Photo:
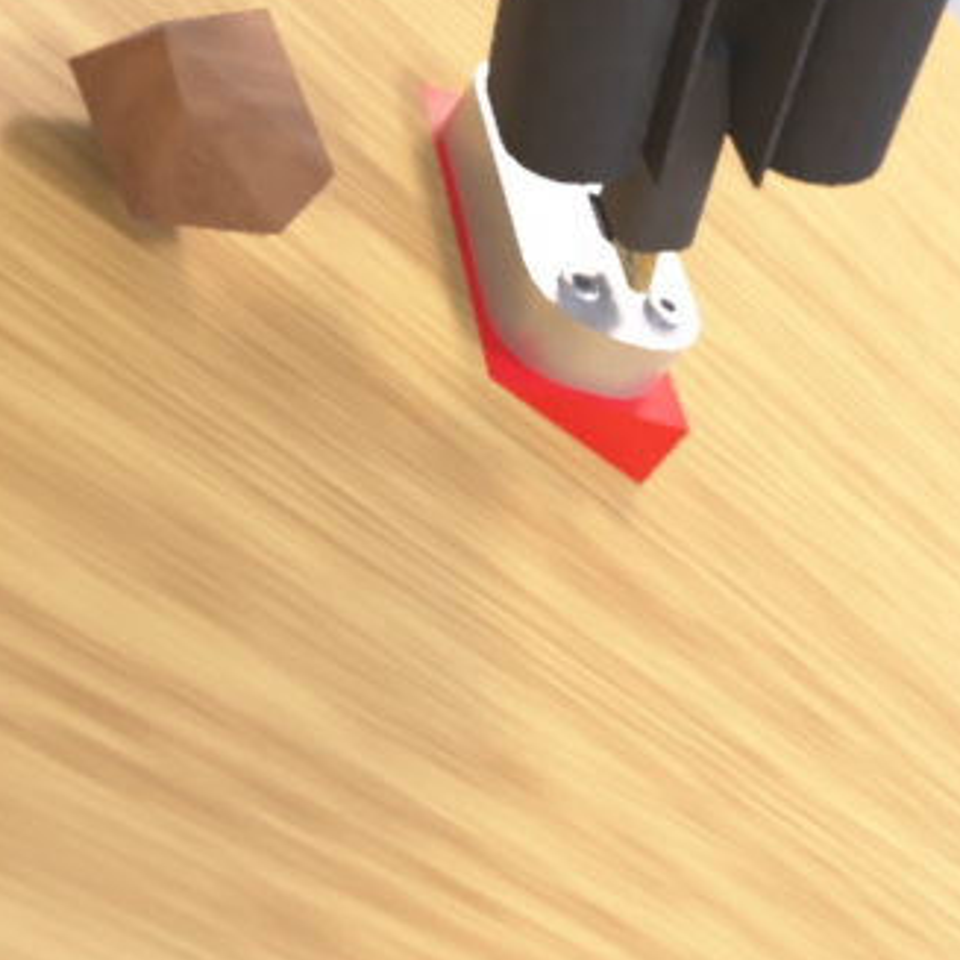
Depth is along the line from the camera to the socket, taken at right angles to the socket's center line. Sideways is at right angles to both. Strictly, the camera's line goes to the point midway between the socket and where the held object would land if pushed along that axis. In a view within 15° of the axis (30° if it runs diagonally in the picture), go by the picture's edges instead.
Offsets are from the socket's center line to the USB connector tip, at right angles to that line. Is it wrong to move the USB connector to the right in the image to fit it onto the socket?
Yes

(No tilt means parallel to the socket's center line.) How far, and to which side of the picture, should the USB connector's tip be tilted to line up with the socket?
17° to the left

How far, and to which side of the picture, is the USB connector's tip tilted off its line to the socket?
17° to the right

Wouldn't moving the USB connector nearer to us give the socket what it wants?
No
